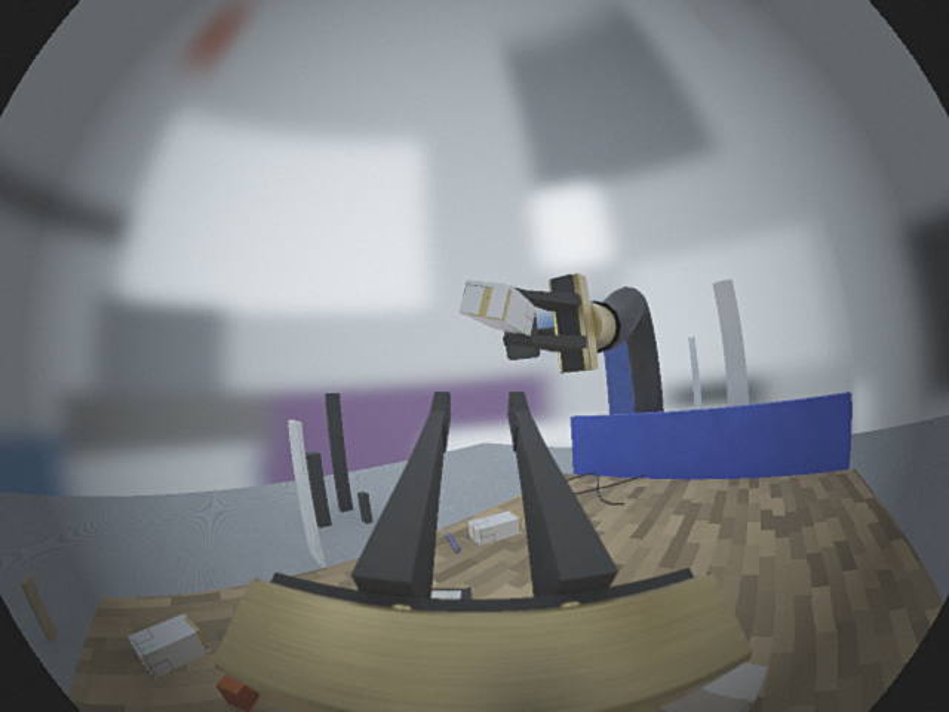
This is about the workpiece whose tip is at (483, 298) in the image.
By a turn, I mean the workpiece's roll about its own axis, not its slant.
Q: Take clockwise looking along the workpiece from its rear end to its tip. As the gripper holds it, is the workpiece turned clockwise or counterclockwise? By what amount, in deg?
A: 19° counterclockwise
